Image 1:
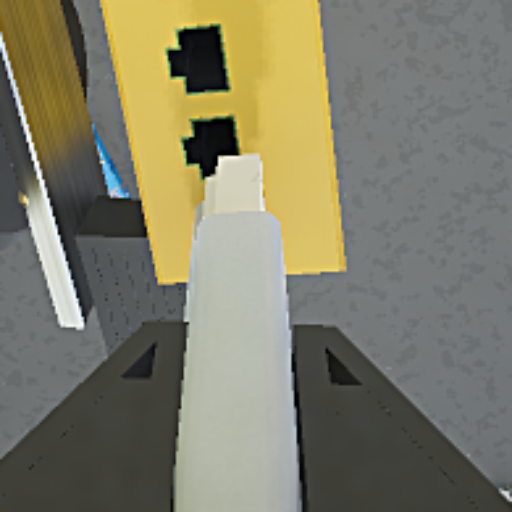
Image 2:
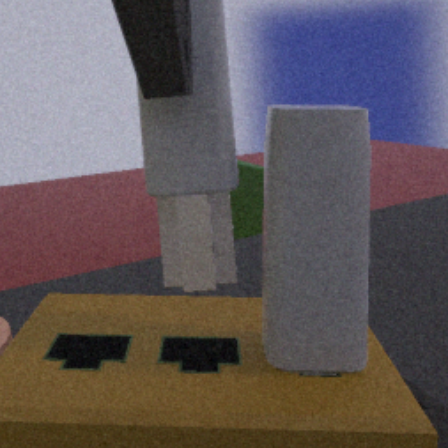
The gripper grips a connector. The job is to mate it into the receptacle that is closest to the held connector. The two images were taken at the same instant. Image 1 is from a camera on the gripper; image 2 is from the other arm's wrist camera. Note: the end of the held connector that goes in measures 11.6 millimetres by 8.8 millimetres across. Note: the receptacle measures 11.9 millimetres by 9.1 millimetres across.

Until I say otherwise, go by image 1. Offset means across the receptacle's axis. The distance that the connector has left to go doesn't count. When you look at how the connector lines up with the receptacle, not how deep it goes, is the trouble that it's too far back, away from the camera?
No
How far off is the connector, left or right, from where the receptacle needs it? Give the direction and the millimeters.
4.4 mm right
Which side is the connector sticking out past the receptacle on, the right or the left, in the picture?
right
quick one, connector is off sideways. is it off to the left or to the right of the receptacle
to the right
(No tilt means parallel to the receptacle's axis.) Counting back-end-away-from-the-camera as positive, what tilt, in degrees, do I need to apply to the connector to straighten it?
6 degrees
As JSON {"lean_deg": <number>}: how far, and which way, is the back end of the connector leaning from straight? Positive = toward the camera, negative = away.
{"lean_deg": 6}
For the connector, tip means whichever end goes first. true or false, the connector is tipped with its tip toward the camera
false
